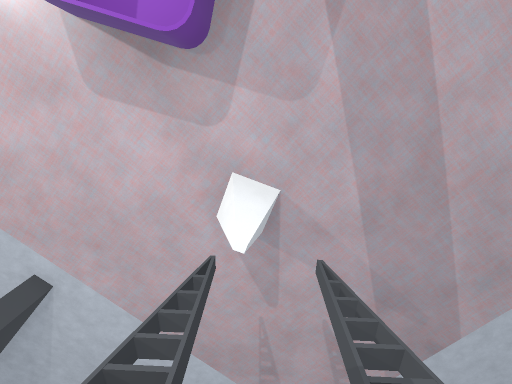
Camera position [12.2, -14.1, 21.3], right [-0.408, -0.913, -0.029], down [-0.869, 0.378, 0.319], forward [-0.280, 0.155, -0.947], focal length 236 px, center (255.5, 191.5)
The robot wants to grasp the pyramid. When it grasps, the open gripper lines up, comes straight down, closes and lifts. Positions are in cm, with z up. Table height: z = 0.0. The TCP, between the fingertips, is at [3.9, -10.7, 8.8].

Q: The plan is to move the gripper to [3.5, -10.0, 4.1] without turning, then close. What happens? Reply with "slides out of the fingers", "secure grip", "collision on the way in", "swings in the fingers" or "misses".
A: secure grip

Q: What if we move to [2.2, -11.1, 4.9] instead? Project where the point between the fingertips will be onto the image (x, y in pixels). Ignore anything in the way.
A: [279, 248]

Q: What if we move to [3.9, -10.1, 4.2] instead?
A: [259, 232]

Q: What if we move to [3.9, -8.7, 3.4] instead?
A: [244, 233]
